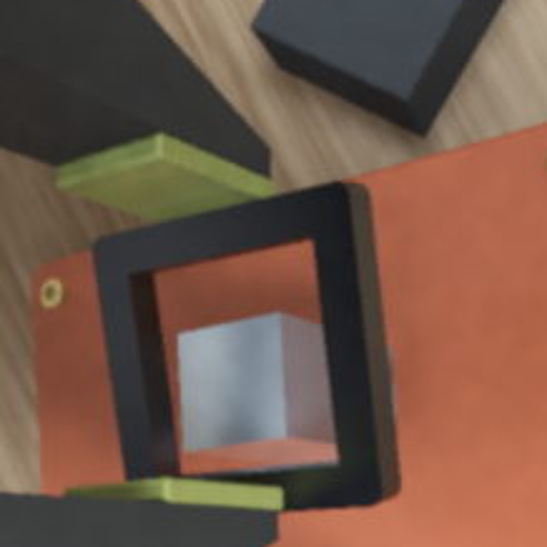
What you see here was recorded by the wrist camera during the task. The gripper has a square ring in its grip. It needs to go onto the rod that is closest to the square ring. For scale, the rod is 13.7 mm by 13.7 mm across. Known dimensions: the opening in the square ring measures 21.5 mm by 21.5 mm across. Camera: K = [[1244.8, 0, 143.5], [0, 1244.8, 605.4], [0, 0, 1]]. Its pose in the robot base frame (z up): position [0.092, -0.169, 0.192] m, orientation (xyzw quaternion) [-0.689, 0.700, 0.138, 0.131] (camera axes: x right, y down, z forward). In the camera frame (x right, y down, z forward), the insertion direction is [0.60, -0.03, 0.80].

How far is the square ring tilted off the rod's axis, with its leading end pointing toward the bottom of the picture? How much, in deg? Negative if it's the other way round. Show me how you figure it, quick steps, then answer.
Leading end at (253, 362)
10 mm back along its center line: (200, 370)
If it were straight, that would be at (198, 348)
The difference has a component of 20.4 px toward the bottom of the picture
At about 10.57 px/mm, that's 20.4 / 10.57 = 1.9 mm
Its rear end leans asin(1.9 / 10) = 11° that way, so its leading end points toward the top of the picture
=> -11
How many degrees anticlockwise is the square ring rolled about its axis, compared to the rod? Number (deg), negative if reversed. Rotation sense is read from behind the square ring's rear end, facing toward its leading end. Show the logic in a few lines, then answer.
Across its leading end, its midline runs from (234, 211) to (271, 507)
Matched to the rod, that would run from (229, 212) to (276, 506)
So it's rolled about 2° clockwise
=> -2
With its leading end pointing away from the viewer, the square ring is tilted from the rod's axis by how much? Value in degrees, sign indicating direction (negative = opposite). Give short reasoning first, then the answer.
Leading end at (253, 362)
10 mm back along its center line: (200, 370)
If it were straight, that would be at (198, 348)
The difference has a component of 5.4 px toward the viewer
At about 8.45 px/mm, that's 5.4 / 8.45 = 0.6 mm
Its rear end leans asin(0.6 / 10) = 3° that way, so its leading end points away from the viewer
=> 3
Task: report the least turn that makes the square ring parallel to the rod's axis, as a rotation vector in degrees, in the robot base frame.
[0, 11, -3]
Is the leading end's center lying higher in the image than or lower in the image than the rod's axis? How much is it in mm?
2.8 mm higher
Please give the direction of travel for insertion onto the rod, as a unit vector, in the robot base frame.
[0.01, -0.26, -0.97]
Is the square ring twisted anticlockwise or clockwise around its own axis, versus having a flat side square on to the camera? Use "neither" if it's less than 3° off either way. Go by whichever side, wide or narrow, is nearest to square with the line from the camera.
neither
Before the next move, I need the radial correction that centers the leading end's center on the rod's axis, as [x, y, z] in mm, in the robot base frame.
[-0.2, 8.2, -2.2]
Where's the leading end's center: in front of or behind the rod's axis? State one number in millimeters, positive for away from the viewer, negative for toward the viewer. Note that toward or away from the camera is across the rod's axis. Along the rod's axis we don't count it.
-8.0
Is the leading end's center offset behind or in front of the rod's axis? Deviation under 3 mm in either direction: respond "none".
In front
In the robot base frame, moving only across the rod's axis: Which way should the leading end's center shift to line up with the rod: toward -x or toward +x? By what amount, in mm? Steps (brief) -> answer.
Move toward the bottom of the picture ≈ 2.8 mm, along [-0.95, 0.29, -0.09]
Move away from the viewer ≈ 8.0 mm, along [0.30, 0.92, -0.24]
x: 2.8 × -0.95 + 8.0 × 0.3 = -0.3 mm
=> 0.3 mm -x
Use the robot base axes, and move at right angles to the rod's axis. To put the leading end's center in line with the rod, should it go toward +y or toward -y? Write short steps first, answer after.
Move toward the bottom of the picture ≈ 2.8 mm, along [-0.95, 0.29, -0.09]
Move away from the viewer ≈ 8.0 mm, along [0.30, 0.92, -0.24]
y: 2.8 × 0.29 + 8.0 × 0.92 = 8.2 mm
=> +y
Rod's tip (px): (230, 384)
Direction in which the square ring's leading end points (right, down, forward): [0.58, -0.23, 0.78]
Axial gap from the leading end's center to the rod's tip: 8.7 mm
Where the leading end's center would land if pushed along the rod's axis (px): (295, 373)
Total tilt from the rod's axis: 12°
